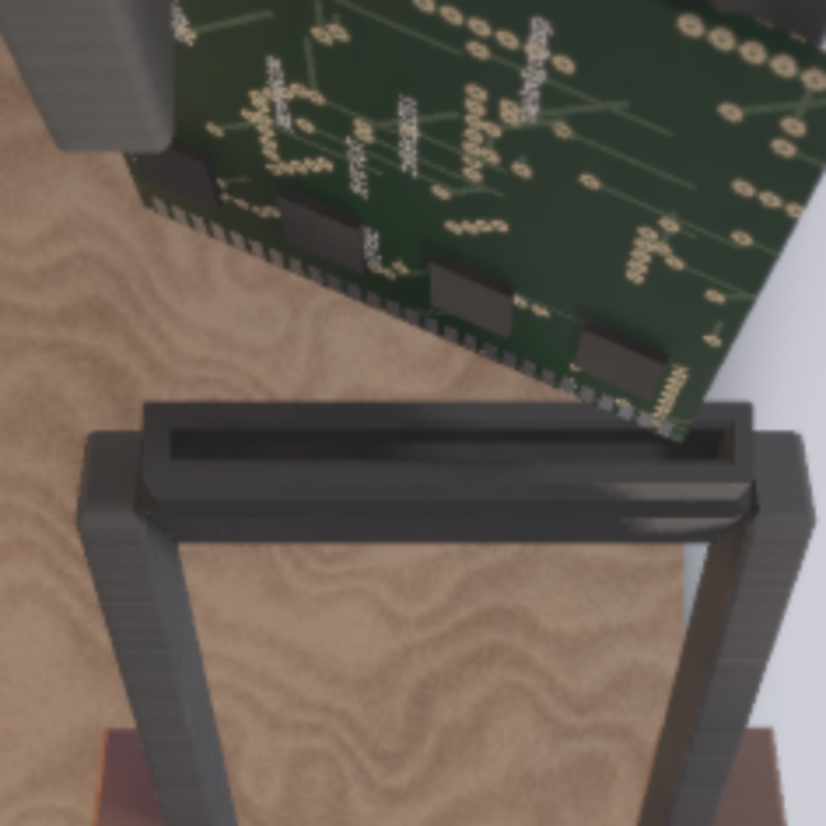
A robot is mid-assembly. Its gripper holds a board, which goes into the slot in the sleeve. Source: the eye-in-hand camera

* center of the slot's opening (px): (449, 442)
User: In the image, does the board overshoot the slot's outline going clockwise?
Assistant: Yes.
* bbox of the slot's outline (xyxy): [167, 426, 728, 457]
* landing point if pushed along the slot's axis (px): (415, 357)
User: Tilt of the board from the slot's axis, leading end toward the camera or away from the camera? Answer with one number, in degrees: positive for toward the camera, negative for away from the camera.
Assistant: +1
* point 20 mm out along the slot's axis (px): (453, 379)
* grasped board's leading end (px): (415, 318)
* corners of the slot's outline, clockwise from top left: (167, 426), (728, 427), (728, 457), (168, 457)
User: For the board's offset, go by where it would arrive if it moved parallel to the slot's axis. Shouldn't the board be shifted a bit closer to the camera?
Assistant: Yes
